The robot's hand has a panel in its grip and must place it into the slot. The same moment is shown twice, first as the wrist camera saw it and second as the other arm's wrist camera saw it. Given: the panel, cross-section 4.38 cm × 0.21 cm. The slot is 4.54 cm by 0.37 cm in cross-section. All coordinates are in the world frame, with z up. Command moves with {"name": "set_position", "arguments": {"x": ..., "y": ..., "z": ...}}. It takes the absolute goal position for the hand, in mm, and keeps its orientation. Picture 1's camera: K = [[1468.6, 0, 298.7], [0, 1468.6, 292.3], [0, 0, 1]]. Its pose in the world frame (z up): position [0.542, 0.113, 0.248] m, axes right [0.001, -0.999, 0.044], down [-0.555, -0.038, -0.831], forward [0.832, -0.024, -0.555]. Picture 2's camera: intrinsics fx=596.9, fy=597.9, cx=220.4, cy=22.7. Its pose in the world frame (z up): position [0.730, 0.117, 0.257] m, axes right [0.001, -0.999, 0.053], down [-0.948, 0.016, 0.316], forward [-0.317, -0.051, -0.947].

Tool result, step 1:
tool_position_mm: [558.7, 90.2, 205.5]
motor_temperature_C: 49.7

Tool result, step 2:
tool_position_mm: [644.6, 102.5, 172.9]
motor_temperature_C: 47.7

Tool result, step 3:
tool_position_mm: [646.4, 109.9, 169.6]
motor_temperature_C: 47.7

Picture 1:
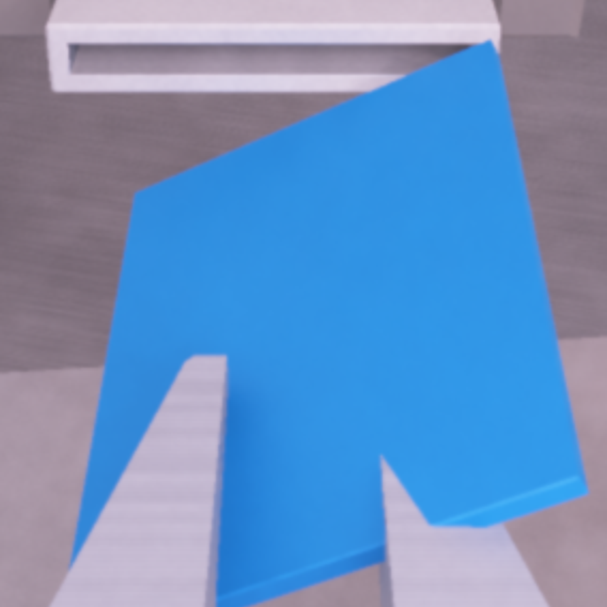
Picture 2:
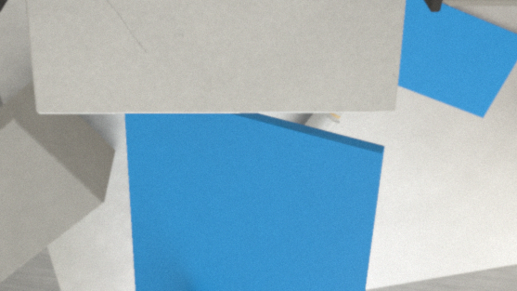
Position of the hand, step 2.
[644.6, 102.5, 172.9]

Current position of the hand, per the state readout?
[646.4, 109.9, 169.6]

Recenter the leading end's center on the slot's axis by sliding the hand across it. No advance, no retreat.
{"name": "set_position", "arguments": {"x": 646.5, "y": 114.3, "z": 175.3}}
